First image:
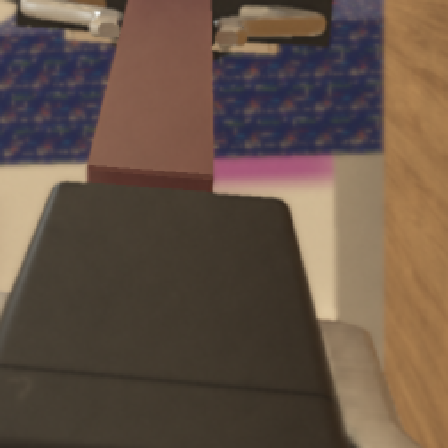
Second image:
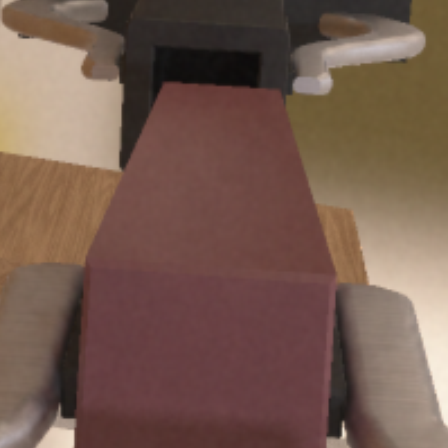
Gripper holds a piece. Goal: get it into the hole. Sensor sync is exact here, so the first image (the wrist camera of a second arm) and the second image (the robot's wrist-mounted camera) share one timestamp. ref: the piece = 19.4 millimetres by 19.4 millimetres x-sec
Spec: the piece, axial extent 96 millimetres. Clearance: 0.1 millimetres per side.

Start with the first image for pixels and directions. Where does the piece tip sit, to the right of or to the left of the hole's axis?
left
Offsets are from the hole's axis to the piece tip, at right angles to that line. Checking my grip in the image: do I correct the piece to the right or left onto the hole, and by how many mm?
Right, 3 mm
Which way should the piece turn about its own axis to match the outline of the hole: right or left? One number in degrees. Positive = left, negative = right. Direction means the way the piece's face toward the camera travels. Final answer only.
0
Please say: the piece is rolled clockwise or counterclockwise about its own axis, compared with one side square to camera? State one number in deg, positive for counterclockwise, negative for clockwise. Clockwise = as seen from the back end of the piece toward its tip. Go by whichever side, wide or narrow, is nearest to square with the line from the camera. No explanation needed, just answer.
-2
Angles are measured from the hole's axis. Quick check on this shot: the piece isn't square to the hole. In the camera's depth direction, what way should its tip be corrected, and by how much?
Toward the camera, 8°
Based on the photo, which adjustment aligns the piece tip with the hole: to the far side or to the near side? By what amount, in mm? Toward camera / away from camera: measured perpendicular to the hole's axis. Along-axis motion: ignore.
1 mm to the near side
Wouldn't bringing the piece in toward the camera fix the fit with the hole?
Yes
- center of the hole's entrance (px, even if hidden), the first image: (162, 294)
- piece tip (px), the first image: (147, 225)
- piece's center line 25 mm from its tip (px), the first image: (155, 146)
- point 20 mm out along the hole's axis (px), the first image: (167, 224)
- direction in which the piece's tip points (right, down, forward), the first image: [-0.08, 0.40, -0.91]
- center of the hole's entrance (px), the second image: (203, 102)
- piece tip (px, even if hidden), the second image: (218, 143)
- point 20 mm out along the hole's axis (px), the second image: (199, 137)
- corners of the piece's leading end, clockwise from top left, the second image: (167, 85), (276, 92), (269, 201), (160, 194)
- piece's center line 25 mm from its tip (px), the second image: (216, 178)
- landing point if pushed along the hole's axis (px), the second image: (220, 106)
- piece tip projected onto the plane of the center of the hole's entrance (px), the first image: (138, 297)
